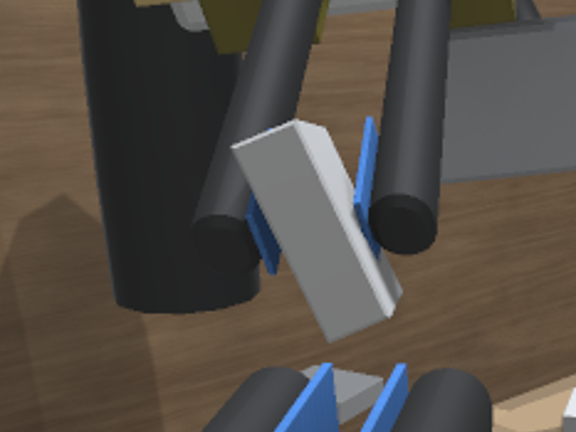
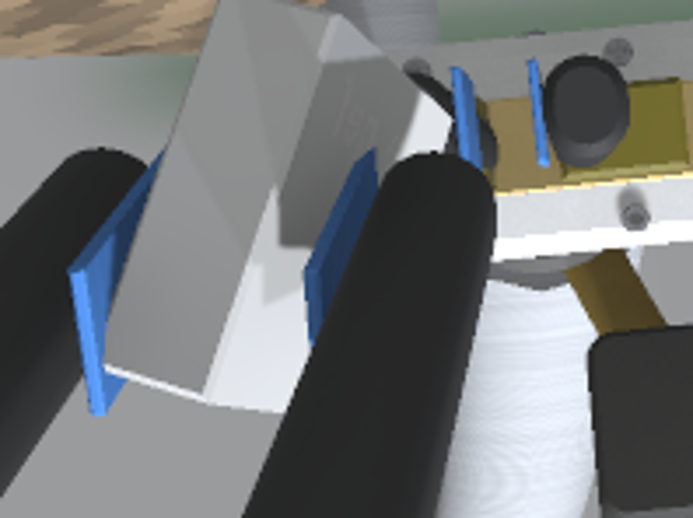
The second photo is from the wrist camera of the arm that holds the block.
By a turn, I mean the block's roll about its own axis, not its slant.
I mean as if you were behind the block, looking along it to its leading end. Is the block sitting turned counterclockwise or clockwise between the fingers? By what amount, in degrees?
Clockwise, 16 degrees
